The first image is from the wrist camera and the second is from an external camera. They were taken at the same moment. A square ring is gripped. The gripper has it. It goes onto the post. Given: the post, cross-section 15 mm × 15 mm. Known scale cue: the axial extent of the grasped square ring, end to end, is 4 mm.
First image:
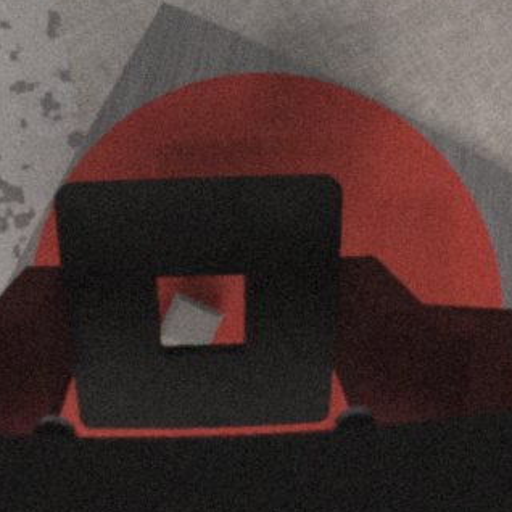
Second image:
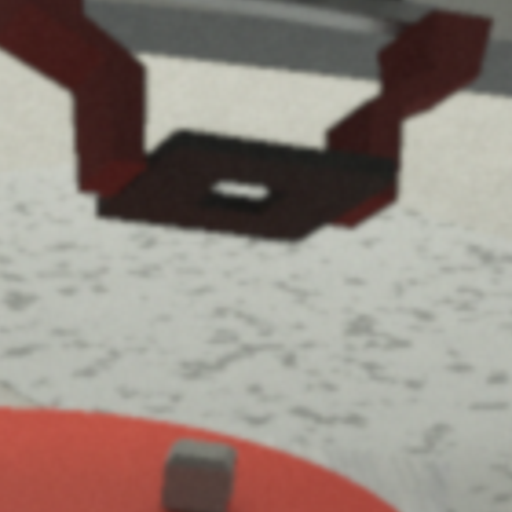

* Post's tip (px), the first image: (190, 325)
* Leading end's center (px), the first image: (201, 307)
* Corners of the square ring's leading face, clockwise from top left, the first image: (57, 182), (338, 173), (324, 410), (84, 417)
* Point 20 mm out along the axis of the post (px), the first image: (198, 319)
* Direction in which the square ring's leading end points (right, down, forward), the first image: [0.02, -0.29, 0.96]
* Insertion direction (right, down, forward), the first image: [-0.08, 0.24, 0.97]
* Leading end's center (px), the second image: (241, 199)
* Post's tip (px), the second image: (202, 449)
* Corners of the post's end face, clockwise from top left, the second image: (181, 438), (229, 444), (223, 459), (174, 453)
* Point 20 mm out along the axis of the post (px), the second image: (211, 363)
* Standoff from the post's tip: 56.8 mm
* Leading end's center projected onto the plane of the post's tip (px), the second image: (215, 447)
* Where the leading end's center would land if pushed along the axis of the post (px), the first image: (178, 328)
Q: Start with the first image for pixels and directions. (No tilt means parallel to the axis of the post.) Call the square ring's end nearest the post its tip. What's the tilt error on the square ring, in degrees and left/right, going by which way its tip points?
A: 5° right
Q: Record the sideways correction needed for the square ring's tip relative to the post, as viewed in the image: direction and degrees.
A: Left, 5°
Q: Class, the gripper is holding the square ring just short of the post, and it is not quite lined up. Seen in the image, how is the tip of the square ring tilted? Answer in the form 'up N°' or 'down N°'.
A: up 31°
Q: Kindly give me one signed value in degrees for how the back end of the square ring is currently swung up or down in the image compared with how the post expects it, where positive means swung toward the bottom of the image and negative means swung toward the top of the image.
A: +31°
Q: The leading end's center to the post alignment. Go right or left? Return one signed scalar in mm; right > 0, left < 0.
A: 3.3
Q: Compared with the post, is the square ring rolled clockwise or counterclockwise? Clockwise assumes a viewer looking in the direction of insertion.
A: Counterclockwise
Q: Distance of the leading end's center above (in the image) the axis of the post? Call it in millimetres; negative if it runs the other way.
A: -0.8
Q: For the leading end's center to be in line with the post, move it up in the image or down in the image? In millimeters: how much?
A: Up, 0.8 mm
